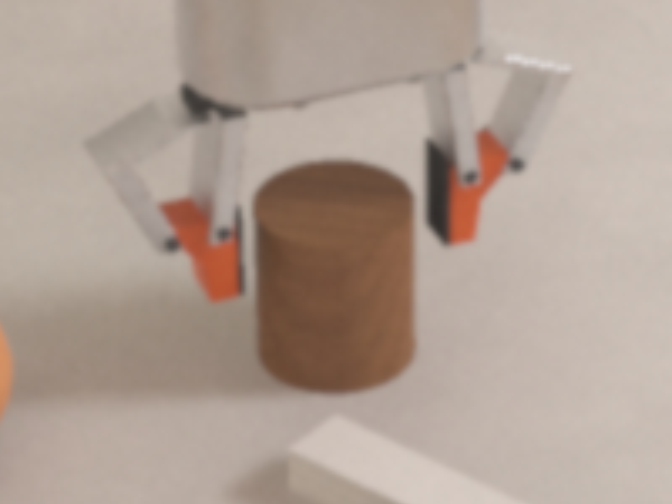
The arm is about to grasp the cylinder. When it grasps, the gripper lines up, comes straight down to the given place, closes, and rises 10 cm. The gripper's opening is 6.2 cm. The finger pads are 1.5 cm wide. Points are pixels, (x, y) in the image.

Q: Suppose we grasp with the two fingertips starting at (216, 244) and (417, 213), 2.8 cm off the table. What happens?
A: It slips out as the fingers close.
